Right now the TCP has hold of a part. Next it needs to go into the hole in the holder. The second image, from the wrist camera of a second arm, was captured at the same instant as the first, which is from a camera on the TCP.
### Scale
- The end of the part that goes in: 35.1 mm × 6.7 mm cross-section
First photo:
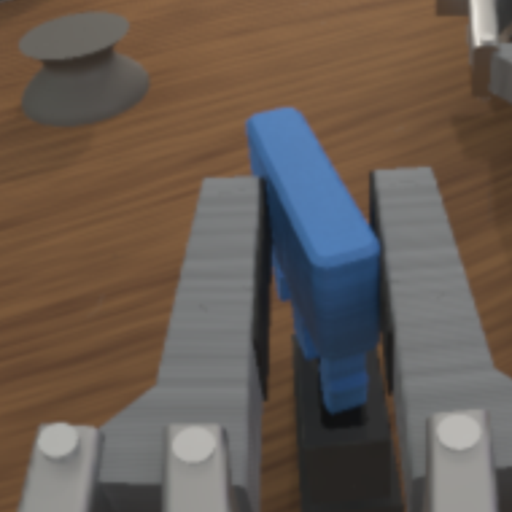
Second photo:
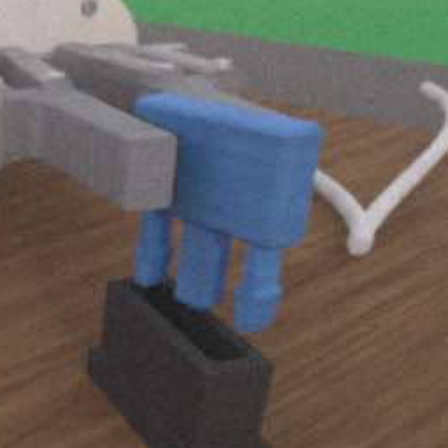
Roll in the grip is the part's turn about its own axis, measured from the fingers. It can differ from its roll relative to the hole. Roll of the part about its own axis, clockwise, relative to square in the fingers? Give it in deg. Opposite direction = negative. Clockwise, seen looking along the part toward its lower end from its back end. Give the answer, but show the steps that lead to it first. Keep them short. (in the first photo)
Across its lower end, its midline runs from [300, 348] to [335, 338]
Square in the fingers, that would run from [299, 343] to [336, 342]
So it's rolled about 17° anticlockwise
So: -17
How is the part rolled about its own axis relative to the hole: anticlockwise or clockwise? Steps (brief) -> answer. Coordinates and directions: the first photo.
Across its lower end, its midline runs from [300, 348] to [335, 338]
Matched to the hole, that would run from [299, 344] to [336, 341]
So it's rolled about 15° anticlockwise
So: anticlockwise
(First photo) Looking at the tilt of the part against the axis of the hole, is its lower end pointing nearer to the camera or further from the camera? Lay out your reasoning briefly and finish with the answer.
If it were straight, the part would be seen about 43° from end-on
It's seen about 40° from end-on
Its back end leans 43 - 40 = 3° nearer to the camera, so its lower end points further from the camera
So: further
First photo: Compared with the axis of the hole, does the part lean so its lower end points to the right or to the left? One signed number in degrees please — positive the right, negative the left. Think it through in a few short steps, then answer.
Lower end at [318, 343]
30 mm back along its center line: [308, 219]
If it were straight, that would be at [305, 213]
The difference has a component of 1.8 px to the right
At about 6.38 px/mm, that's 1.8 / 6.38 = 0.3 mm
Its back end leans asin(0.3 / 30) = 1° that way, so its lower end points to the left
So: -1
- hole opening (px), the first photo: [336, 351]
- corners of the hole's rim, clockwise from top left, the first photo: [310, 287], [348, 284], [368, 426], [321, 430]
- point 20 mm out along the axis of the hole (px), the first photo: [330, 271]
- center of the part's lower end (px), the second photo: [198, 302]
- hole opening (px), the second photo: [183, 317]
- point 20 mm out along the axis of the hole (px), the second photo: [197, 226]
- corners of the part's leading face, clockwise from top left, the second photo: [134, 281], [156, 274], [271, 325], [247, 333]
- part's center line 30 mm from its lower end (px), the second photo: [216, 158]
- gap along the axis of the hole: 2.9 mm
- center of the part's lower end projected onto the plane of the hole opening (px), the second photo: [196, 314]
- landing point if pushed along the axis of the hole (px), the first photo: [319, 353]
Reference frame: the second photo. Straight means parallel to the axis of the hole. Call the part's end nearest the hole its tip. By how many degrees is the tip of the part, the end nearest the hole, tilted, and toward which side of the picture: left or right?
2° to the right
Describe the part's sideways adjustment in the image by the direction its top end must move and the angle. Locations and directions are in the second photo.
Right, 2°
